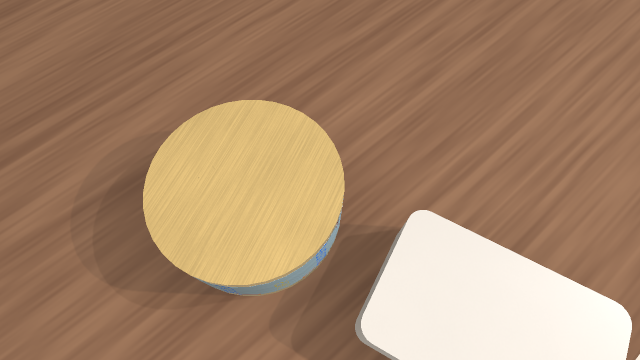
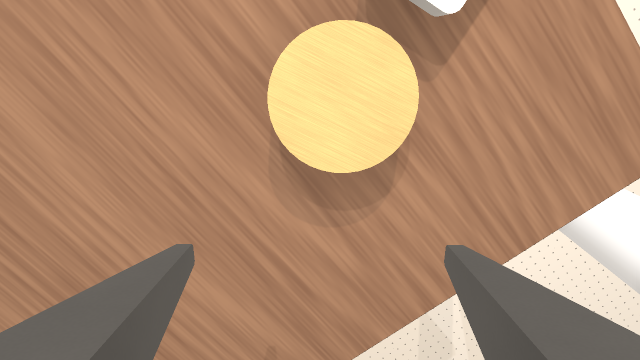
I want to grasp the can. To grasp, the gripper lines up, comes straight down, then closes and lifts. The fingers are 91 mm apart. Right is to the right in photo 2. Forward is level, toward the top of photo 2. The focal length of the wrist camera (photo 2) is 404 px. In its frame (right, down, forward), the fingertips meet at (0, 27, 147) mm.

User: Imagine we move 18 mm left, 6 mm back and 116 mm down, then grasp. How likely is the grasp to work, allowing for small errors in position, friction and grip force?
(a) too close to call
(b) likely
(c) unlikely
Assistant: c

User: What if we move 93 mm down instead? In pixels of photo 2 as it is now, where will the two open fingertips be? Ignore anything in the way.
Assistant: (241, 173) and (398, 173)

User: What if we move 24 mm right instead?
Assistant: (260, 253) and (511, 253)
